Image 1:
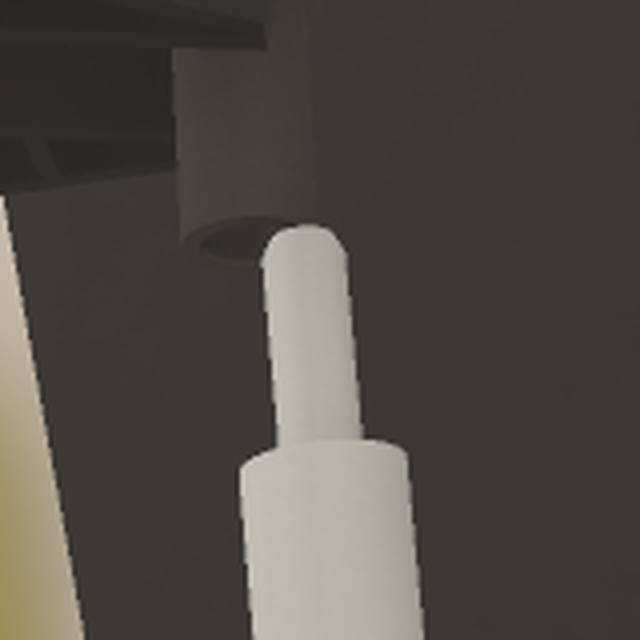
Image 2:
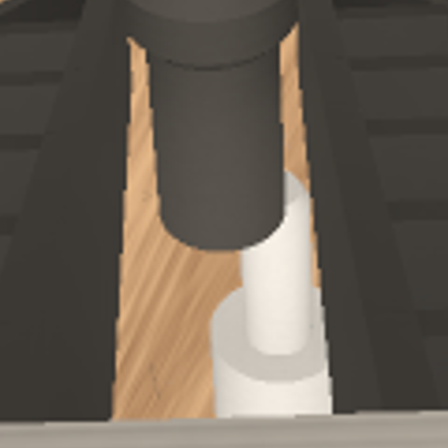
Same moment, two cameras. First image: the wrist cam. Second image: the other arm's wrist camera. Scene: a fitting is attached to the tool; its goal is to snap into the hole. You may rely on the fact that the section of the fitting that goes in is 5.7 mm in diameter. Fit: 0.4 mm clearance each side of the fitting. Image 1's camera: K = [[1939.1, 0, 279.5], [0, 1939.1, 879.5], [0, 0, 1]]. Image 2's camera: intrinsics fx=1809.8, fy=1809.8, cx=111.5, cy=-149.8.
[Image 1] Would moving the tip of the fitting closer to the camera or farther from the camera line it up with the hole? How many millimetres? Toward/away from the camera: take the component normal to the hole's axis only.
4 mm farther
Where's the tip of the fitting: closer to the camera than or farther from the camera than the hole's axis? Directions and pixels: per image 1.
Closer
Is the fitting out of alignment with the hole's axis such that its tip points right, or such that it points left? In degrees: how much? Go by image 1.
2° left
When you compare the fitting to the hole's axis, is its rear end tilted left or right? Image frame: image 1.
Right
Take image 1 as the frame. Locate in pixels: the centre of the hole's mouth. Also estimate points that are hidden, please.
[249, 245]
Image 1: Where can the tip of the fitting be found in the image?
[302, 240]
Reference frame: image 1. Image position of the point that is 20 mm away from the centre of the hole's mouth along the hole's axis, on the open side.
[262, 520]
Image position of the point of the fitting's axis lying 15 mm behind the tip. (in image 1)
[321, 451]
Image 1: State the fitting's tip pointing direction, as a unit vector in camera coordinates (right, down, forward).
[-0.09, -0.99, 0.08]
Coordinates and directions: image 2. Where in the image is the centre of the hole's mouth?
[222, 208]
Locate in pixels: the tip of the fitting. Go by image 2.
[273, 188]
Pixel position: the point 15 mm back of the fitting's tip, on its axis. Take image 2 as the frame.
[278, 320]
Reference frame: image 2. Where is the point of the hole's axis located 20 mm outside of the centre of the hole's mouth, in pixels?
[233, 391]
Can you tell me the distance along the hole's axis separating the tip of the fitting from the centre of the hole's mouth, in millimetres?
2
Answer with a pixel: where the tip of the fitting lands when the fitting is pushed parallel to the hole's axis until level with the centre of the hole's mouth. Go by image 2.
[272, 172]
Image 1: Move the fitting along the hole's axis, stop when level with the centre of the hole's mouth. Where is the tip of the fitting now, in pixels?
[301, 217]
